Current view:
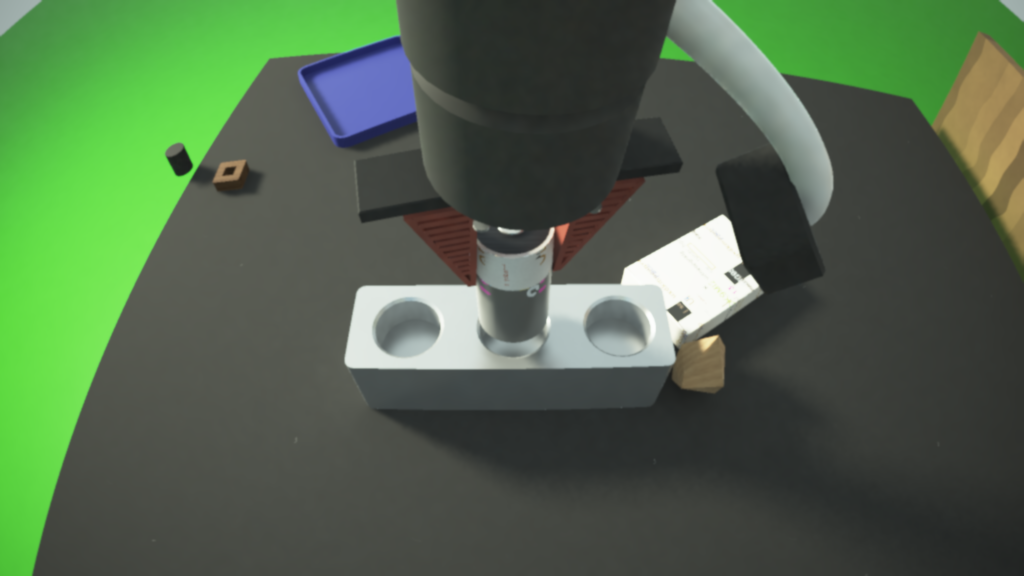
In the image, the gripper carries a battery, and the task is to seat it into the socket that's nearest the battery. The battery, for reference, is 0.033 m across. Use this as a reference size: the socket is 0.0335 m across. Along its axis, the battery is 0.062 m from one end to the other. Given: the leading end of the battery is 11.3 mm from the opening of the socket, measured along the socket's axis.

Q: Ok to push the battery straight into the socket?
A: Yes. It's lined up and straight, so push it straight in.

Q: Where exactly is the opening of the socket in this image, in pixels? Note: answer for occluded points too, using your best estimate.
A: [513, 326]

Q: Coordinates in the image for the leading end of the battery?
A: [513, 313]

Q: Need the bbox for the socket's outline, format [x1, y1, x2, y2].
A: [479, 298, 547, 355]

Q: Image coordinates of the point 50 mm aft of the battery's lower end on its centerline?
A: [512, 243]

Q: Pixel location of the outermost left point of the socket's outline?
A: [479, 326]

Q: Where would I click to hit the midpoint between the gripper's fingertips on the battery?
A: [512, 269]

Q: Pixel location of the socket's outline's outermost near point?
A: [513, 355]

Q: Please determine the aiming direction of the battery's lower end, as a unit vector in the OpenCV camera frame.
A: [0.00, 0.60, 0.80]

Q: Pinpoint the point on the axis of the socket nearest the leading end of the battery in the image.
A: [513, 313]

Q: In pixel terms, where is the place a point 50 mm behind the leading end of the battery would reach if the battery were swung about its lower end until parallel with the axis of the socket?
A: [513, 243]

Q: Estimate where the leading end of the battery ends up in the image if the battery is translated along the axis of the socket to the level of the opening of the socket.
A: [513, 326]
